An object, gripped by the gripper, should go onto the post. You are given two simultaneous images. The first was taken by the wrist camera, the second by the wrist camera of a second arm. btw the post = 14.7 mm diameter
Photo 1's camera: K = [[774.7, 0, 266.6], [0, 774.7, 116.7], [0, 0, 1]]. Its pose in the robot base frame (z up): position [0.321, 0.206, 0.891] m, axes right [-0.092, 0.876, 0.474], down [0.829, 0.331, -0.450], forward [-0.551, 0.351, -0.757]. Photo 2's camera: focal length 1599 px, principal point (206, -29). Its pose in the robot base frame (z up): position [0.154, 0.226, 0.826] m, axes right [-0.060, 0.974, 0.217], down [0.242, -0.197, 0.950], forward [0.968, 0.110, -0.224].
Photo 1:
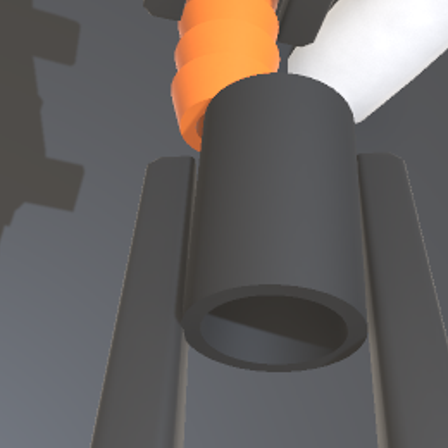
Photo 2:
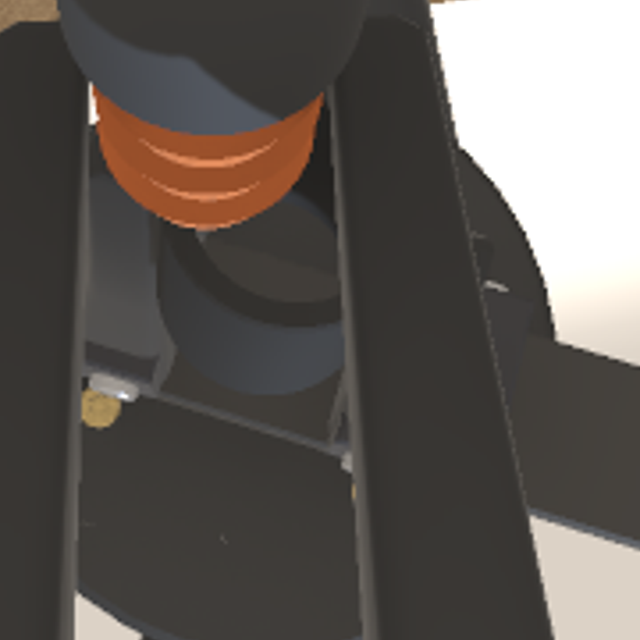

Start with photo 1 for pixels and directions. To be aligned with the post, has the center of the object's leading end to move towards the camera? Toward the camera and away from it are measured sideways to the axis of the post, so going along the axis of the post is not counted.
No
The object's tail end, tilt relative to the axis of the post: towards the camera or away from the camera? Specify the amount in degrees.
Away, 1°
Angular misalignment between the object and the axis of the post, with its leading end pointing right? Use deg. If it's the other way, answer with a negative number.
2
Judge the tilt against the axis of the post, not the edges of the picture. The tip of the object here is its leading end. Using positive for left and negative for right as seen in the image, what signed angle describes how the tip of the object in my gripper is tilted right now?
-2°
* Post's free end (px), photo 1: (224, 128)
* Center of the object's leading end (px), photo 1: (278, 124)
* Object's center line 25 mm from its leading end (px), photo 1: (274, 301)
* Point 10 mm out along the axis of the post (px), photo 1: (221, 190)
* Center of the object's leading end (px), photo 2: (295, 196)
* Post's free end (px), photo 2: (205, 150)
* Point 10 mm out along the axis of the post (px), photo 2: (203, 193)
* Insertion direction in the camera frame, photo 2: [0.01, -0.43, -0.90]
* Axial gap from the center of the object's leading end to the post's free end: 1 mm
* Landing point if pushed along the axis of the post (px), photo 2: (295, 193)
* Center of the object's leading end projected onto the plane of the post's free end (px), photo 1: (278, 121)
